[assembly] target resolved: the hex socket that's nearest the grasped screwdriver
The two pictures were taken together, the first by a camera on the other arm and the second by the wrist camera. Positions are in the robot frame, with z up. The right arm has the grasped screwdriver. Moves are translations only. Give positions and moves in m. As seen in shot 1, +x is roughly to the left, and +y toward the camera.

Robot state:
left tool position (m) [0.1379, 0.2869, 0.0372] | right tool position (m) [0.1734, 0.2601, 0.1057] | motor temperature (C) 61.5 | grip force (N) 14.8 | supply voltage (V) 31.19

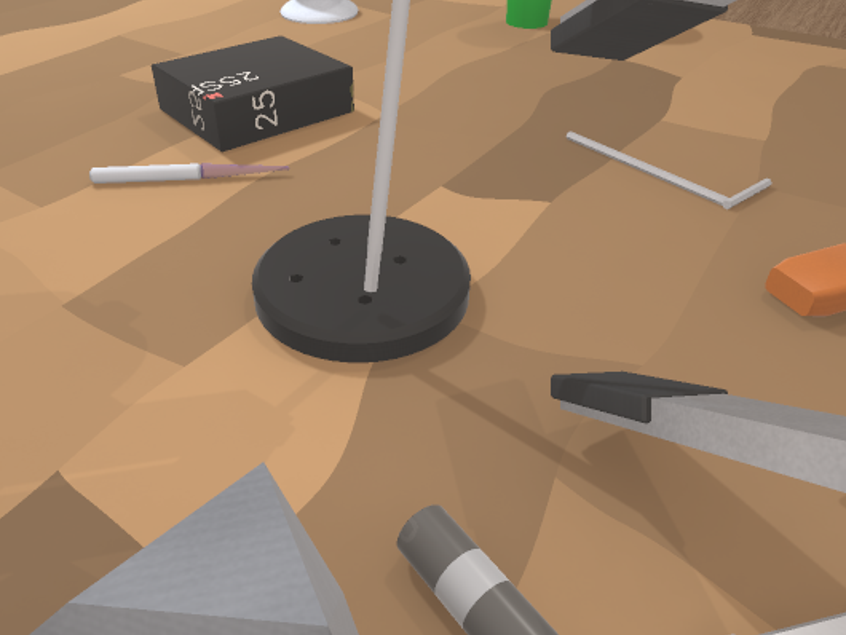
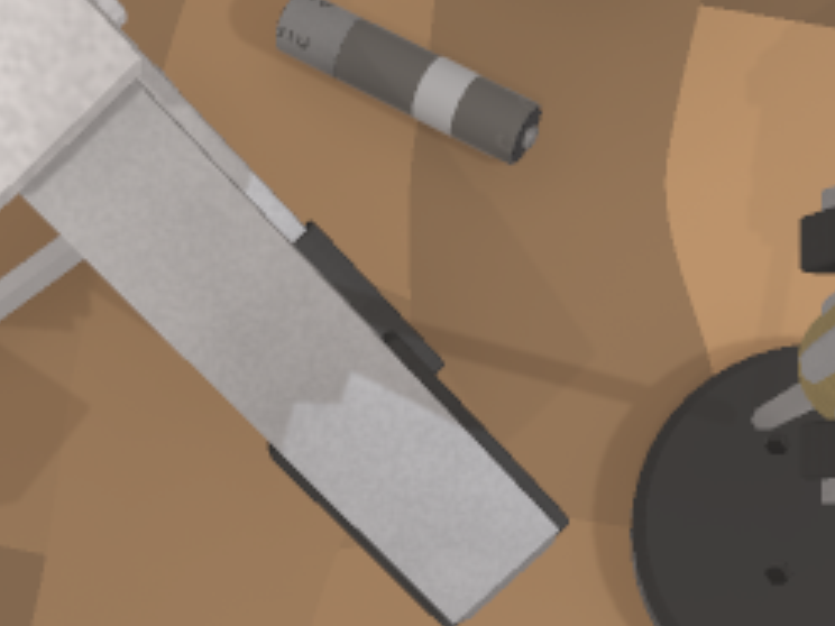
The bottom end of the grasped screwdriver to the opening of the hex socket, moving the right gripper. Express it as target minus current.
[0.0014, -0.0031, -0.0051]
